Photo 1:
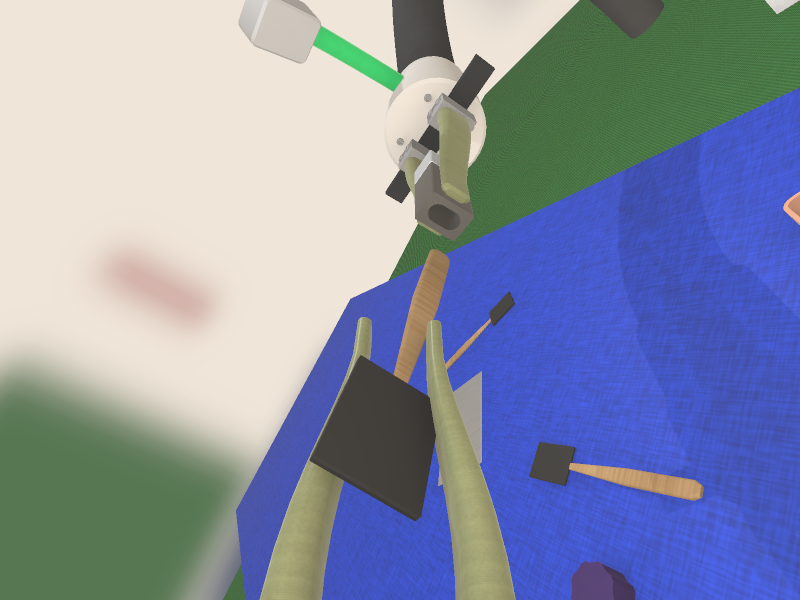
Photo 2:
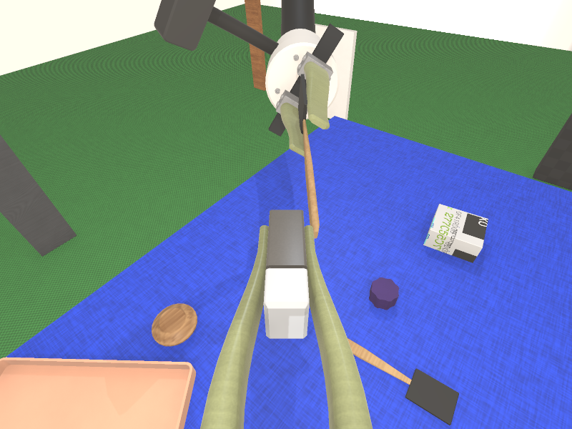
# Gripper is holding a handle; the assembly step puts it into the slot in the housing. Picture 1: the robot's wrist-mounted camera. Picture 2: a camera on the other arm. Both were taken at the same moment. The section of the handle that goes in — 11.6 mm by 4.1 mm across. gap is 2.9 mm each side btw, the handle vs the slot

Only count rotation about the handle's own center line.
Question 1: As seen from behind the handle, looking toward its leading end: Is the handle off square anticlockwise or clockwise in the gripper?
clockwise

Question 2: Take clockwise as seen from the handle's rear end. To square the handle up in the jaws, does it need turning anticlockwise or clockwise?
anticlockwise
